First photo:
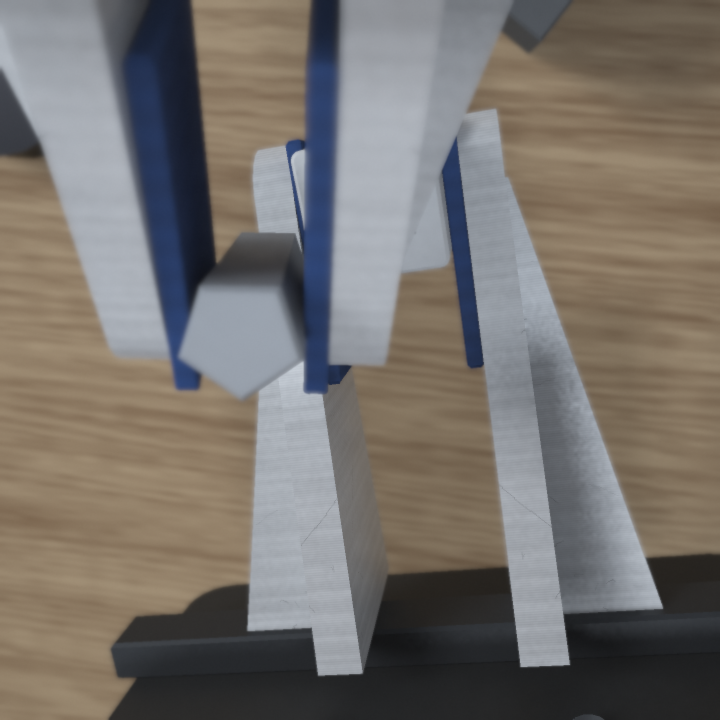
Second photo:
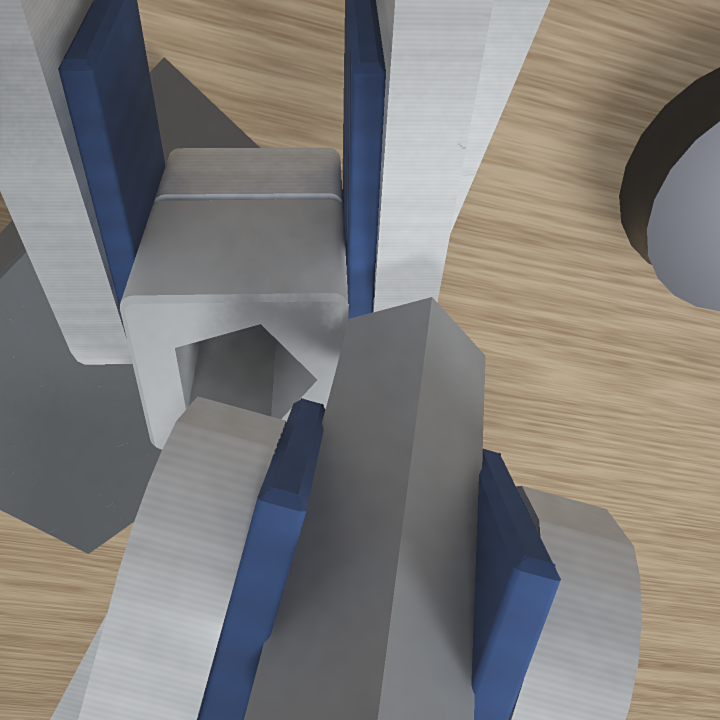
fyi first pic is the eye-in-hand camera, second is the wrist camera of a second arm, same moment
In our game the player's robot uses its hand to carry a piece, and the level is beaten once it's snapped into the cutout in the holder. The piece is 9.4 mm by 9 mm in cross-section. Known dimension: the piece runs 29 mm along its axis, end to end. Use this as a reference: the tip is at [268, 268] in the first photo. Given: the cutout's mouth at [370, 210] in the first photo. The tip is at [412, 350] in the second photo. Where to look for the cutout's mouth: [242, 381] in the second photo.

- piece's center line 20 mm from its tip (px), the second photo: [374, 606]
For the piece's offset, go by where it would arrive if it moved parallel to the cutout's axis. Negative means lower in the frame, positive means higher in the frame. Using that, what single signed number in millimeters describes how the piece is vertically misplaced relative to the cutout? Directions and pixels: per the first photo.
-6.3 mm
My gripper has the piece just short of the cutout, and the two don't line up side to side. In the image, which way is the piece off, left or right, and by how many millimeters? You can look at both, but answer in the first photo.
Left, 11.0 mm
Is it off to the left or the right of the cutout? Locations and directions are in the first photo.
left
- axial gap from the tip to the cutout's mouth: 1.9 mm
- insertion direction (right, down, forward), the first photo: [0.14, -0.32, 0.94]
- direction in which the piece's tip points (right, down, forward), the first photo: [-0.05, -0.30, 0.95]
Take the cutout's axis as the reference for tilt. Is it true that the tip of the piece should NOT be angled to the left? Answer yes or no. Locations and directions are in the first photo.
yes
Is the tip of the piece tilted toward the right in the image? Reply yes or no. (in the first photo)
no
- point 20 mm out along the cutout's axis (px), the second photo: [214, 630]
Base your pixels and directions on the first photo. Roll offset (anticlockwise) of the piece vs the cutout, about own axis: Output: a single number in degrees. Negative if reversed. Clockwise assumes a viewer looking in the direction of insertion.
6
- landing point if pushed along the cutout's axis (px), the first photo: [273, 265]
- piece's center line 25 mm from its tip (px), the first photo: [246, 325]
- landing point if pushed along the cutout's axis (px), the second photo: [409, 333]
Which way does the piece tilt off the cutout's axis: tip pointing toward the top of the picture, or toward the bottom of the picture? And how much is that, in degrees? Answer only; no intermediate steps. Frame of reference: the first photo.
down, 1°
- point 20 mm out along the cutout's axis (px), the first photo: [339, 241]
